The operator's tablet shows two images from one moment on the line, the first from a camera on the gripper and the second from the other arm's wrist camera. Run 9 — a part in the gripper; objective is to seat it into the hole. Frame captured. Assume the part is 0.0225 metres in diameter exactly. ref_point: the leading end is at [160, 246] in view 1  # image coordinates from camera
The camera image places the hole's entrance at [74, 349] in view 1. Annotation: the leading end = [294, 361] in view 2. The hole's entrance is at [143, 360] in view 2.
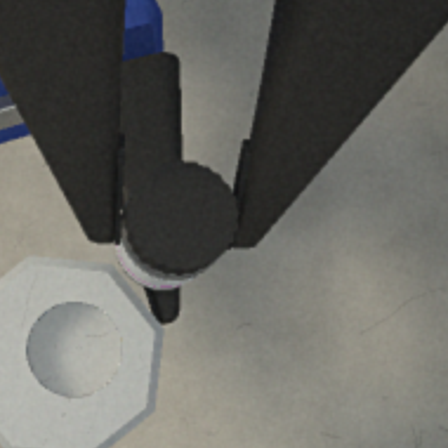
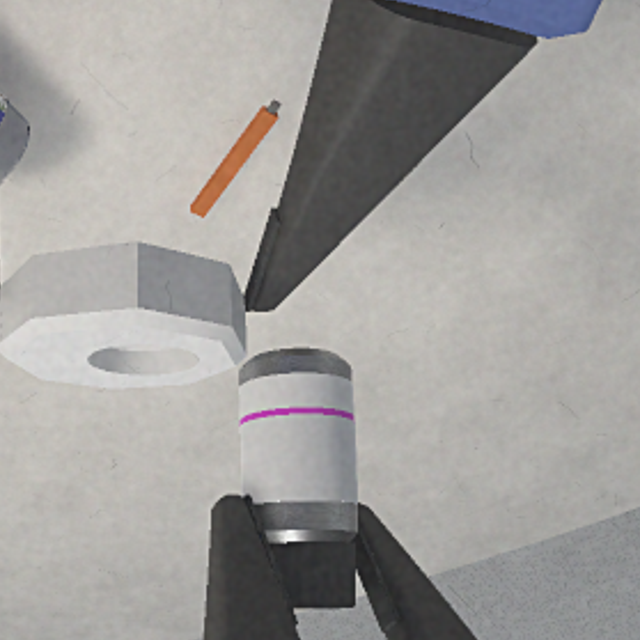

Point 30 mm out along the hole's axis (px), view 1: [71, 350]
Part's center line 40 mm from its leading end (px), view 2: [300, 566]
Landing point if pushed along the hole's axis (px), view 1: [158, 247]
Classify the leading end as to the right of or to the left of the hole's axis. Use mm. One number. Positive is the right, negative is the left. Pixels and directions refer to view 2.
31
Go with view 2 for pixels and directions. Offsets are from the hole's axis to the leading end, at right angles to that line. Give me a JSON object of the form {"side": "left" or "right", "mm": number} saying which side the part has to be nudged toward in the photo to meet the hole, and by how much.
{"side": "left", "mm": 31}
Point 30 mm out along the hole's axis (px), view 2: [142, 499]
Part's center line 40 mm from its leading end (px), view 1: [178, 220]
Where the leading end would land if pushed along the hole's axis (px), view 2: [293, 341]
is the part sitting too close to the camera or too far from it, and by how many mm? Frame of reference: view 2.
too close to the camera, 12 mm
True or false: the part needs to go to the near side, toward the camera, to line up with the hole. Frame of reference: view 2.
False
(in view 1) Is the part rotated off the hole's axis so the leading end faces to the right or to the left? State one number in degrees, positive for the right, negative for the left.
0
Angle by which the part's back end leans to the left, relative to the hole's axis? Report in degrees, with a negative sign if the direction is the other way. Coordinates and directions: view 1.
0
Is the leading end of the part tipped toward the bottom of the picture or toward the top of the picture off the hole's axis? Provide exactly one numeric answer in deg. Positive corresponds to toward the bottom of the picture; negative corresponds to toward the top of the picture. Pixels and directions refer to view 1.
0
